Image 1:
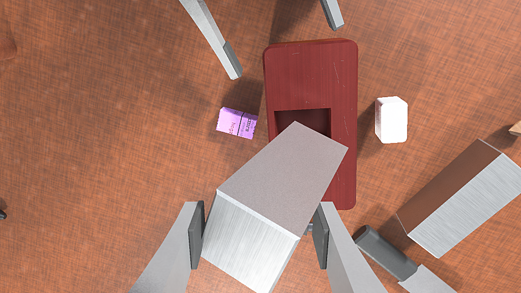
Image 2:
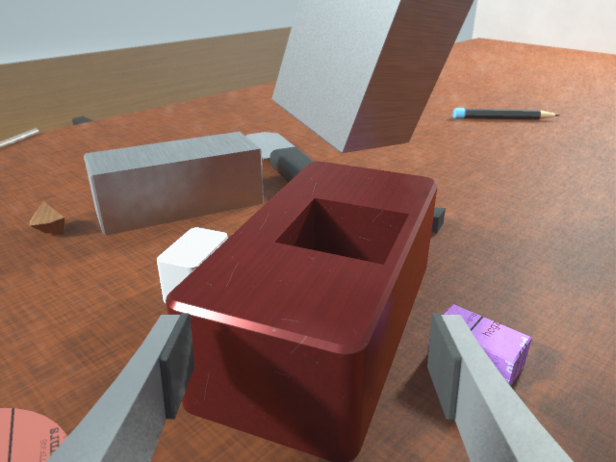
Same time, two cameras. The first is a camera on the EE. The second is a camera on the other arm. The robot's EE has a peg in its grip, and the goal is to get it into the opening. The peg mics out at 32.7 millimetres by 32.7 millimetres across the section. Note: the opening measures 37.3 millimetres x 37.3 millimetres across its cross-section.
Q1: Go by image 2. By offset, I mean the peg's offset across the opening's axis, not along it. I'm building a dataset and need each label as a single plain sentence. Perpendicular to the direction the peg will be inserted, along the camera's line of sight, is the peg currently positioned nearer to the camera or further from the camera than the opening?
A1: It is positioned further from the camera.
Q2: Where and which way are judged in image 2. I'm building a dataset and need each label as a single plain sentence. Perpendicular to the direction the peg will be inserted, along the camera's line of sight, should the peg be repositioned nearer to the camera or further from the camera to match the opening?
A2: It should be repositioned nearer to the camera.
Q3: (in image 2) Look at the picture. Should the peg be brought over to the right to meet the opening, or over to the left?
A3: right
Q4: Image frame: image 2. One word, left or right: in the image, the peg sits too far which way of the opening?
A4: left
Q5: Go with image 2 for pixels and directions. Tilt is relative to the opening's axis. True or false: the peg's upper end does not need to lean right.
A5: true
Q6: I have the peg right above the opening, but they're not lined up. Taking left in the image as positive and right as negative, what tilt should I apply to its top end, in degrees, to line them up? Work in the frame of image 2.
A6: 17°
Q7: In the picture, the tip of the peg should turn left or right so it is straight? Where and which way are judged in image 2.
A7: right
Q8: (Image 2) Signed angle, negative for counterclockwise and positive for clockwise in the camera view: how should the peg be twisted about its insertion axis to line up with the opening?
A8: -25°
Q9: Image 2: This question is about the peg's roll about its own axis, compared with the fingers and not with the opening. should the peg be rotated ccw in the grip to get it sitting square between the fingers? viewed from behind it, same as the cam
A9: yes
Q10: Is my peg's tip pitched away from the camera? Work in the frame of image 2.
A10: Yes.
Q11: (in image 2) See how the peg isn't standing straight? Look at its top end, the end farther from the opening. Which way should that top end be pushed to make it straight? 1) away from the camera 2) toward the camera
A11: 1
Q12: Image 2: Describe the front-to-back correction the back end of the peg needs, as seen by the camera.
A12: Leaning away from the camera
